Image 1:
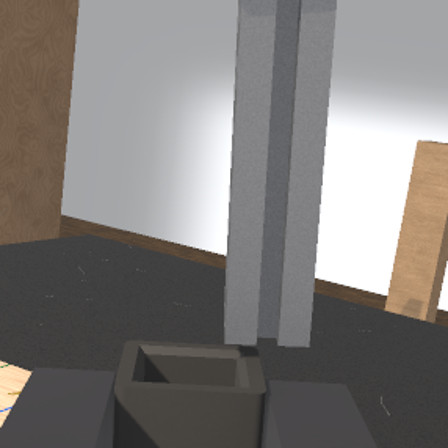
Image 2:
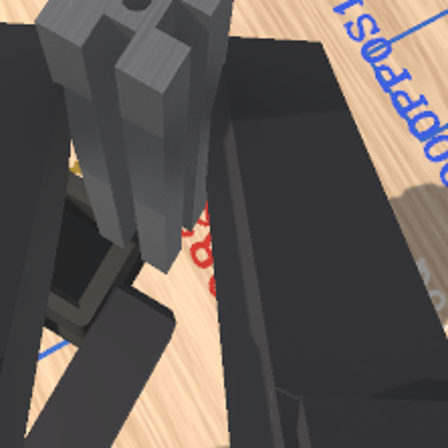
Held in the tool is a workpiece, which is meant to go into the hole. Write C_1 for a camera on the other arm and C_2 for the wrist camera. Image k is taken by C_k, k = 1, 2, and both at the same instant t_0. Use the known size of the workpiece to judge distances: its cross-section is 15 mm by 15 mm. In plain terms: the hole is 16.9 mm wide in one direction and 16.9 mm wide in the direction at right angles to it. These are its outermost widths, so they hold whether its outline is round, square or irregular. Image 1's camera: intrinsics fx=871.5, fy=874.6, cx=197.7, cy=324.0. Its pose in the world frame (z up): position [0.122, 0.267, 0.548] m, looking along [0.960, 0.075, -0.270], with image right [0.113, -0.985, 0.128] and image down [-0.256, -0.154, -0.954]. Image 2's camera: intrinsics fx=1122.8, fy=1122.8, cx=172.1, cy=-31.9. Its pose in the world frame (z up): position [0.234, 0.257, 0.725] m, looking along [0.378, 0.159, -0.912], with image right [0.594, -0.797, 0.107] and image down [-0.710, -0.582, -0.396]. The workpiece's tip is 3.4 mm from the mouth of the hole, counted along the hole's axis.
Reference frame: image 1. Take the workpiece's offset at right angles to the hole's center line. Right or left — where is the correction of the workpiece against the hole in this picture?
Left
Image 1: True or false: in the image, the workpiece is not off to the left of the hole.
True
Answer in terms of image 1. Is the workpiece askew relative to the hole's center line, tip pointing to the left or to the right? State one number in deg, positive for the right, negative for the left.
1
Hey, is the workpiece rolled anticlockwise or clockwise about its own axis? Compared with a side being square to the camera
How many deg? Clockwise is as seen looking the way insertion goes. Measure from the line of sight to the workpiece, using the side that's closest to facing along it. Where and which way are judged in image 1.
Anticlockwise, 5°
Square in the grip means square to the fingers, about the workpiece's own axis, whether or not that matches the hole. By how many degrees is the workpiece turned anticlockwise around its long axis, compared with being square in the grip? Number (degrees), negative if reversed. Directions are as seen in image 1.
-28
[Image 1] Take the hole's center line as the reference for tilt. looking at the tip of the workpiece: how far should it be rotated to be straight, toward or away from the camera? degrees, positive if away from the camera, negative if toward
-2°
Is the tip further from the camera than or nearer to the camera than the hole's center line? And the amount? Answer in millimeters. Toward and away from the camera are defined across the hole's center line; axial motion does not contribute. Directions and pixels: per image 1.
Further, 12.1 mm
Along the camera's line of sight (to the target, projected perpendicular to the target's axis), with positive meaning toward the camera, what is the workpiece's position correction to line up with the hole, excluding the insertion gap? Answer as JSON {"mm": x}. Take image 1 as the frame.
{"mm": 12.1}
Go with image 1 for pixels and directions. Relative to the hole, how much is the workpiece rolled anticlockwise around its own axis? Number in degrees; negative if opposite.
-1
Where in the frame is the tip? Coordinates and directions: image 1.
(264, 331)
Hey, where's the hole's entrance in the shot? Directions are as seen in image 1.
(191, 364)
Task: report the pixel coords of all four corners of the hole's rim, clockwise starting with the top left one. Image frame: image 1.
(145, 347), (237, 352), (241, 384), (139, 379)
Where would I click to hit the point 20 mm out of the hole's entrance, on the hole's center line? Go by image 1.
(197, 252)
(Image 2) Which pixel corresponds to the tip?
(153, 221)
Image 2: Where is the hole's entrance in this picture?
(64, 240)
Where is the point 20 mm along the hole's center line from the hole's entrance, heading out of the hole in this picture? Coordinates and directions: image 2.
(59, 217)
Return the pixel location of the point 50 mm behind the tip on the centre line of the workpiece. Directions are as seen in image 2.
(148, 158)
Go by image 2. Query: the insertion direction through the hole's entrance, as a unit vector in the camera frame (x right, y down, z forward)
[-0.04, 0.42, 0.91]
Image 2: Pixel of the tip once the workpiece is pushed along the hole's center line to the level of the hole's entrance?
(152, 224)
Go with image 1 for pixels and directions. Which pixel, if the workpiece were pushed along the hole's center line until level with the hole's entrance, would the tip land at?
(263, 348)
